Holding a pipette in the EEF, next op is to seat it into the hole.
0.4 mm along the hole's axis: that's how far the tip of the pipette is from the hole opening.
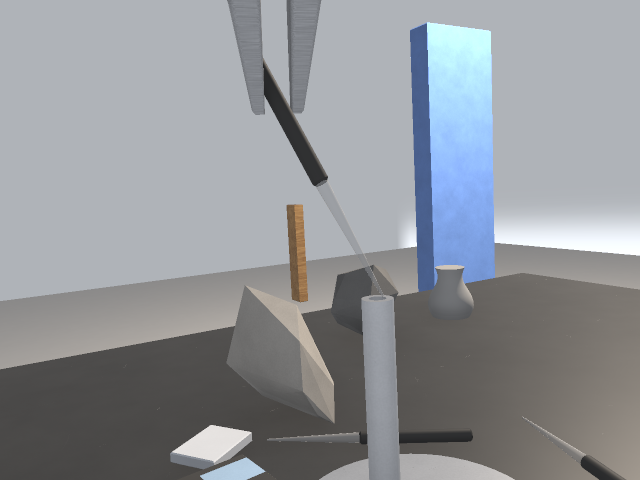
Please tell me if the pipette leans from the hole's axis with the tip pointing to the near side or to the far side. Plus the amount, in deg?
near side, 11.3°
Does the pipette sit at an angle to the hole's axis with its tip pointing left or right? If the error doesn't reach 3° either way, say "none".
right
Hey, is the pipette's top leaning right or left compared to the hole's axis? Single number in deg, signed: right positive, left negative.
-26.3
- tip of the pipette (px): (383, 296)
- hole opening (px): (377, 298)
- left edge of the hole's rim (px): (368, 298)
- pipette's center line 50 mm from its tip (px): (320, 181)
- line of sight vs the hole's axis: 77.6°
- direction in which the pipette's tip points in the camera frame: [0.47, 0.88, -0.13]
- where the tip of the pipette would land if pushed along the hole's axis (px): (383, 297)
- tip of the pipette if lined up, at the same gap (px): (377, 297)
